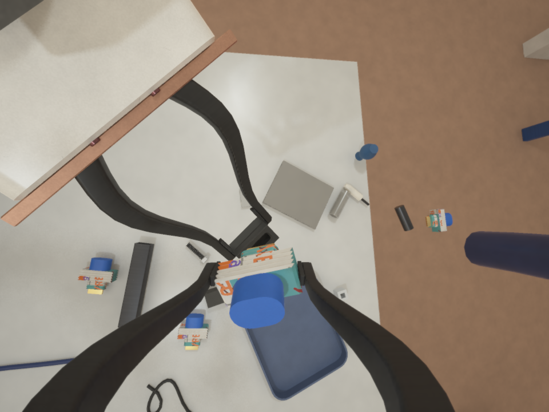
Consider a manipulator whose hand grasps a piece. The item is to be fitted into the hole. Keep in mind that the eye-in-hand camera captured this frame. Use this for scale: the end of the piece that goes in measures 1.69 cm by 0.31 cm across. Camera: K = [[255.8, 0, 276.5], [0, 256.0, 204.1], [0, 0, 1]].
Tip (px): (261, 247)
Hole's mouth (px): (258, 246)
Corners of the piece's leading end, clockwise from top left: (246, 248), (274, 242), (275, 246), (248, 252)
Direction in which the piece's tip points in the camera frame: [-0.02, -0.47, 0.88]
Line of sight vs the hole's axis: 25.4°
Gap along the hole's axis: 8.5 mm
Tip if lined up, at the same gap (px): (262, 251)
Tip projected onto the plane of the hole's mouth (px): (256, 243)

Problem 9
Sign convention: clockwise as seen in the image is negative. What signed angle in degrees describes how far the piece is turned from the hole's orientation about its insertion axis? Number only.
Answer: -23.6

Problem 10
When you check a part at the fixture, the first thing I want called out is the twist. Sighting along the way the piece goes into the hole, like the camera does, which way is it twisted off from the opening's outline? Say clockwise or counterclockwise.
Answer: clockwise

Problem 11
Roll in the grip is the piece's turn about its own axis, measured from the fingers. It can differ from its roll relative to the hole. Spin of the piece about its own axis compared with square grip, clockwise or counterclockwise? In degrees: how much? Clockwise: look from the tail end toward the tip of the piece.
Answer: Counterclockwise, 14.9°

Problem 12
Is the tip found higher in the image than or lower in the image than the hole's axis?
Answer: Higher

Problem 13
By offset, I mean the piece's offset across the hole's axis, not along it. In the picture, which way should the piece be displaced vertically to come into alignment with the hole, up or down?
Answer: Down

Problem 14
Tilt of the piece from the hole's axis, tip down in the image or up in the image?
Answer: Up

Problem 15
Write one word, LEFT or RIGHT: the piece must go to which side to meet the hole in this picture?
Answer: RIGHT

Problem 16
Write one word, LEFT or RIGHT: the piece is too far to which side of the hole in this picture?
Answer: LEFT

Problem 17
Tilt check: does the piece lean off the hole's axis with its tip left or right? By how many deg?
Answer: Right, 19.1°
